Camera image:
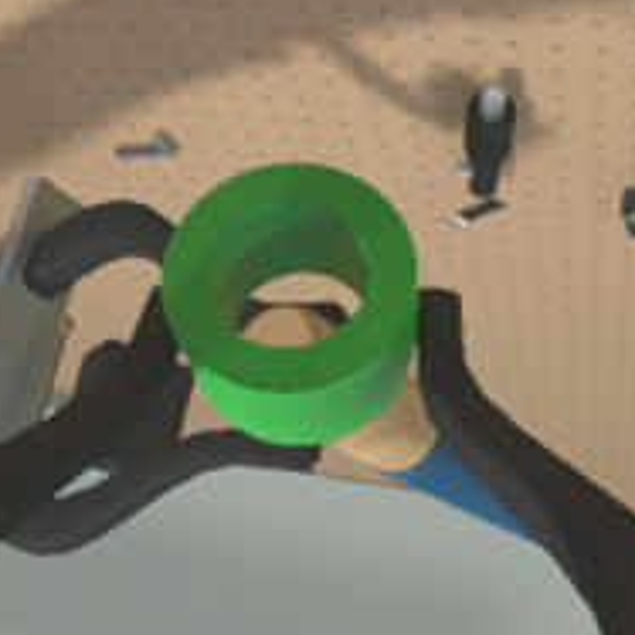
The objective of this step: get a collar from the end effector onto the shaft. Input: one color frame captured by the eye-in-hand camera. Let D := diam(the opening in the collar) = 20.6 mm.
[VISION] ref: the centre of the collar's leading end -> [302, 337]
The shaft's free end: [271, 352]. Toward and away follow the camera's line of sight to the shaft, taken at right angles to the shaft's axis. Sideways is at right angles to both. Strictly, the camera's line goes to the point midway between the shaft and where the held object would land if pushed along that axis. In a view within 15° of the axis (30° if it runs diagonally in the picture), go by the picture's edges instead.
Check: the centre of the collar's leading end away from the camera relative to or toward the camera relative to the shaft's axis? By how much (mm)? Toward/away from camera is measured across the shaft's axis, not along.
16 mm toward
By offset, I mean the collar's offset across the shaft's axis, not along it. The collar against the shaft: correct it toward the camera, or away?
away
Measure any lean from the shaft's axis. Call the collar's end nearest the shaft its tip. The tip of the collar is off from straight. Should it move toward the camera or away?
toward
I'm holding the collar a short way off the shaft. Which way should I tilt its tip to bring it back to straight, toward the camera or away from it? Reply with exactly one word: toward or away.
toward
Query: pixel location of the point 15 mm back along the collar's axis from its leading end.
[292, 292]
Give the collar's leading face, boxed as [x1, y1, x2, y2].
[190, 238, 414, 445]
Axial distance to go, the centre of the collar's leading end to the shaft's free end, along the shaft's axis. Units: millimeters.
13 mm
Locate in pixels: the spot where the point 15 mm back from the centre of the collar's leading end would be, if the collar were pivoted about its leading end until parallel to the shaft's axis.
[236, 296]
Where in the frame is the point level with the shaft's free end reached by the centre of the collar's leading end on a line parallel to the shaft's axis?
[350, 367]
